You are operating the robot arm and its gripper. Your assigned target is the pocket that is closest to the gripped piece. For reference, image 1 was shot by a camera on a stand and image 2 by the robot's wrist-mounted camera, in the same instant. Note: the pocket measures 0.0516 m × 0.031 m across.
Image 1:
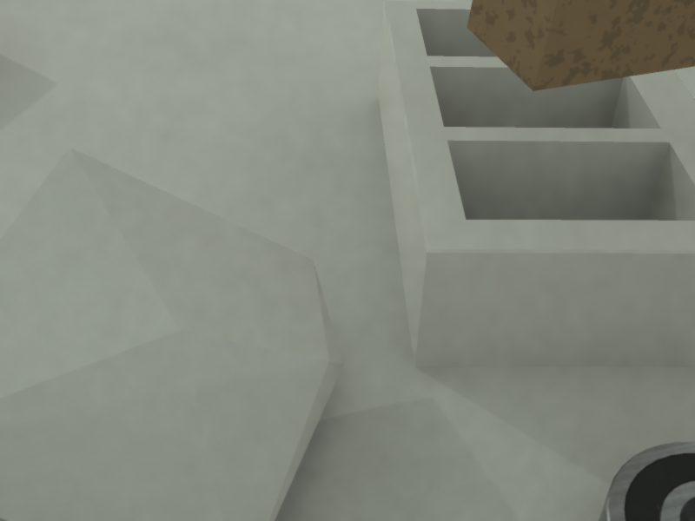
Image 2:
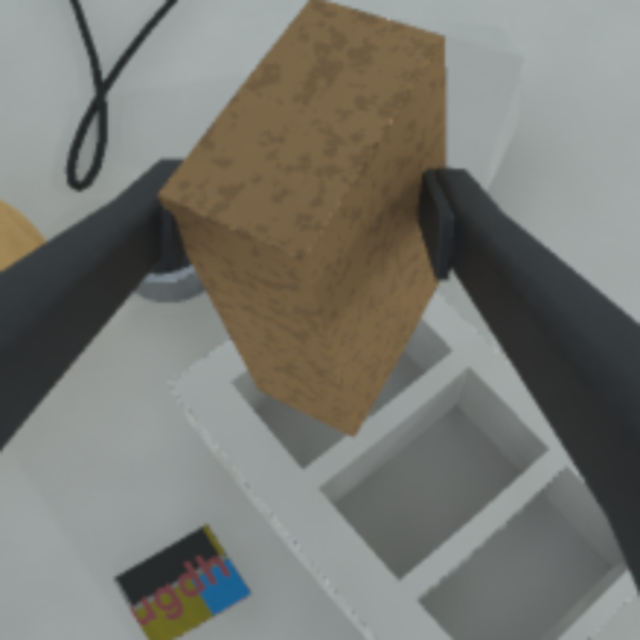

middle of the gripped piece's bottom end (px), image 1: (594, 45)
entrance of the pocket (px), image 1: (574, 178)
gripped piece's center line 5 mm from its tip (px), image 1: (601, 22)
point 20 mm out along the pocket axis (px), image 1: (592, 95)
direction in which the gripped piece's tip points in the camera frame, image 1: [-0.10, 0.75, 0.66]
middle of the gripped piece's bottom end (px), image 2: (354, 331)
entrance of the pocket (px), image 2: (342, 367)
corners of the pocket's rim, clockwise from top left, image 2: (230, 381), (378, 273), (453, 350), (302, 469)
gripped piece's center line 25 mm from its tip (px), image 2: (343, 280)
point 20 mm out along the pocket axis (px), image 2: (342, 335)
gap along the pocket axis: 29 mm
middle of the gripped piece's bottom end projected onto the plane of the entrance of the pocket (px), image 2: (353, 377)
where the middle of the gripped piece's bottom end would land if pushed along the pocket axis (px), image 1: (568, 167)
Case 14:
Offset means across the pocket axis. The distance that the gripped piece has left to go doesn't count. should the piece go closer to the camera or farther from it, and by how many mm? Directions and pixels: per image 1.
closer to the camera, 4 mm
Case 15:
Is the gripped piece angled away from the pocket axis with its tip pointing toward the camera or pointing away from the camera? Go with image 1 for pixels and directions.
away
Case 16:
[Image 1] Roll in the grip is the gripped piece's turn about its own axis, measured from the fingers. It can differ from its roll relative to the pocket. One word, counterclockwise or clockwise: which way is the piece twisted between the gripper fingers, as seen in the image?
clockwise
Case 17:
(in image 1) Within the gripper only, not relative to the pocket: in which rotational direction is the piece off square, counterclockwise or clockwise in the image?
Clockwise
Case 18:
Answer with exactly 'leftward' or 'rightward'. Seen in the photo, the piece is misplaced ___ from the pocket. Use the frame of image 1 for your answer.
leftward
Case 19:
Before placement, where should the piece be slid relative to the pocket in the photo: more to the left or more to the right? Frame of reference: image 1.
It should be slid more to the right.
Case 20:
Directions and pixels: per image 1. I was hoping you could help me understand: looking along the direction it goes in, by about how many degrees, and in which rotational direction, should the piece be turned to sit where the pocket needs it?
22° clockwise
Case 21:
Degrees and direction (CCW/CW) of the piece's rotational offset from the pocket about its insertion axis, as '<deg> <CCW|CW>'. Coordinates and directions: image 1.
22 CCW
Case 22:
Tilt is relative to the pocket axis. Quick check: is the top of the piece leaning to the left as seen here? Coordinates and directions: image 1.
No.
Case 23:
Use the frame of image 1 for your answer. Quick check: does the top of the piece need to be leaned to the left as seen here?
Yes.
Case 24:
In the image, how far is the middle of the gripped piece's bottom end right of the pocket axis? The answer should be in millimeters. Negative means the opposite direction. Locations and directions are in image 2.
3
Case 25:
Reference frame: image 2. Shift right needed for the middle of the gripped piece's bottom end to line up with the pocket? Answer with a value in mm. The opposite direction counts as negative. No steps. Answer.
-3
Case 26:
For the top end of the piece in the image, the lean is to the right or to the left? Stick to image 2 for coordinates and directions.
left
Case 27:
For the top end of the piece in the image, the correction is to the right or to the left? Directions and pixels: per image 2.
right
